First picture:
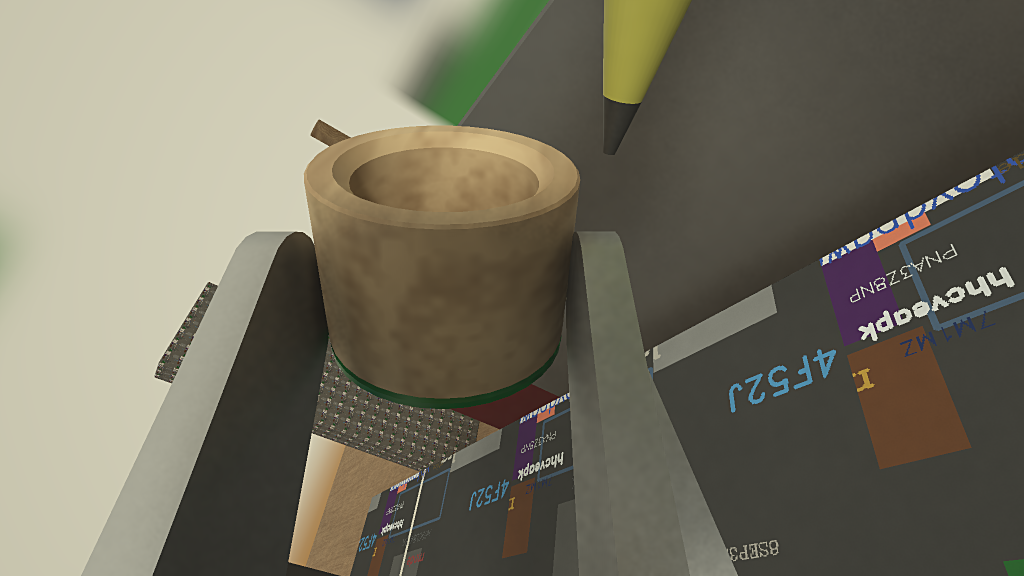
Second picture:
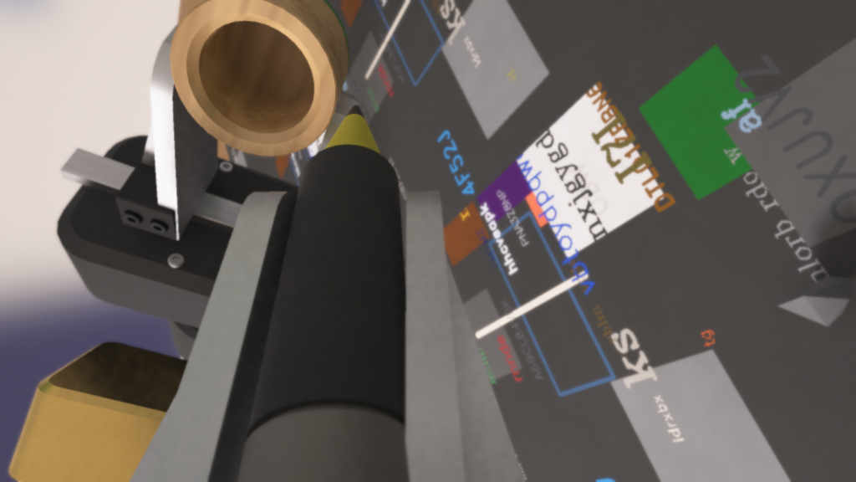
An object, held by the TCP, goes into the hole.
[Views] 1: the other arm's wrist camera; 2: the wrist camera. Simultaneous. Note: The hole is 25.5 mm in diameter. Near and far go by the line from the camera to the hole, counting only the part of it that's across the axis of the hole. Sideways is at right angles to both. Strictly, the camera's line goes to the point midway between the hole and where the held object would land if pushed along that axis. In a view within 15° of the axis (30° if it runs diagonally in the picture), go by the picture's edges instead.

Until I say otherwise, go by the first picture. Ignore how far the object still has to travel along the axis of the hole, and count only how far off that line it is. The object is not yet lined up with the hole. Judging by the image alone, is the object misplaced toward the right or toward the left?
Toward the right
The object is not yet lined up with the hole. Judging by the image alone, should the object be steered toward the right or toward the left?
Toward the left
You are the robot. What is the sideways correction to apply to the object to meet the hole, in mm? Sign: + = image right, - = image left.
-22.2 mm
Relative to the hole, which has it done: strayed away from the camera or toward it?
away
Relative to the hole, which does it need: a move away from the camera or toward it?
toward
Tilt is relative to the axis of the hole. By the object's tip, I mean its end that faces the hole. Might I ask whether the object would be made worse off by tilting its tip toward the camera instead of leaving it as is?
No
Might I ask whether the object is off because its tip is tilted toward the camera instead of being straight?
No
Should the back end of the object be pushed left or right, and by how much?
Left, 5°
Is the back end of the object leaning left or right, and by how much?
Right, 5°
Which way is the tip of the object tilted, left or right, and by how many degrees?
Left, 5 degrees
